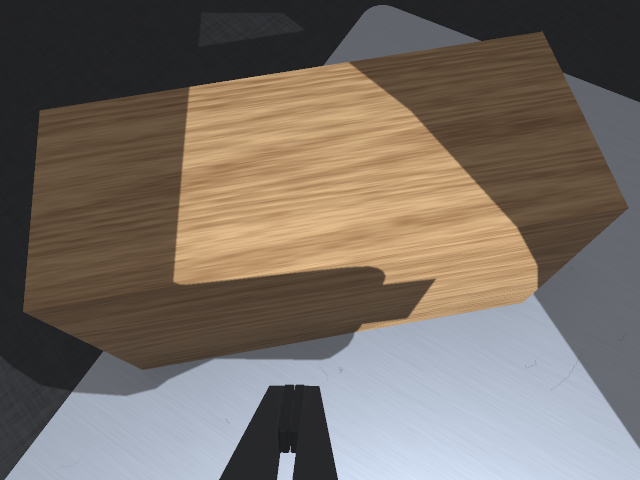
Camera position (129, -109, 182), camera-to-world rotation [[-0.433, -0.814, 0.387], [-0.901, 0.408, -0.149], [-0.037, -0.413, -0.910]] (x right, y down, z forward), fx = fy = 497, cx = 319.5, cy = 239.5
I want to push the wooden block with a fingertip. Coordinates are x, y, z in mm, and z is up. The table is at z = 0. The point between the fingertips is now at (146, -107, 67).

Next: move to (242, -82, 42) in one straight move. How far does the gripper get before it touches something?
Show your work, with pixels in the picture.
Path of the gripper's tip: (295, 394) to (115, 171)
Height above the table: 67 mm to 42 mm
After 30 mm, a finger hits the wooden block at (206, 300).
Answer: About 30 mm
